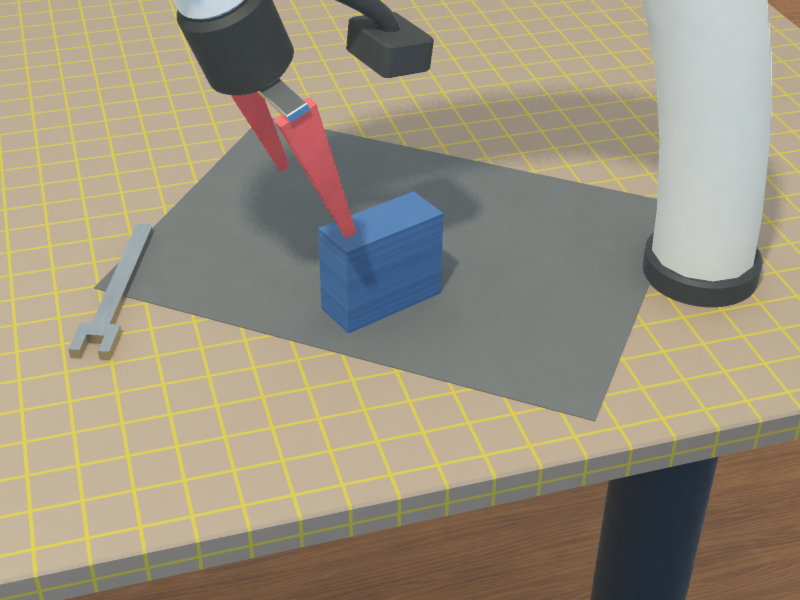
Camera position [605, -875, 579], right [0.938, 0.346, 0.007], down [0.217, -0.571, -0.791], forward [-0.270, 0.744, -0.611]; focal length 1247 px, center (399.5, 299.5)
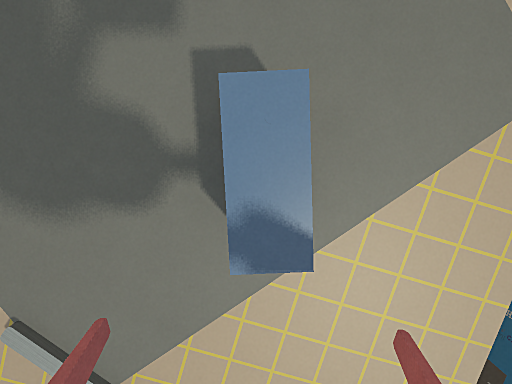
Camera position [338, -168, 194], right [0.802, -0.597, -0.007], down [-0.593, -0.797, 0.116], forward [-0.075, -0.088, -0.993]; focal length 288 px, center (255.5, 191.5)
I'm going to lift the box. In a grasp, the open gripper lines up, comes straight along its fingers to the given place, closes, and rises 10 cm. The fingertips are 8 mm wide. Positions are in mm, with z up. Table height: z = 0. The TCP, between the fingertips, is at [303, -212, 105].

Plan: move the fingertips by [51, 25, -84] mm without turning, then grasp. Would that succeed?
Yes
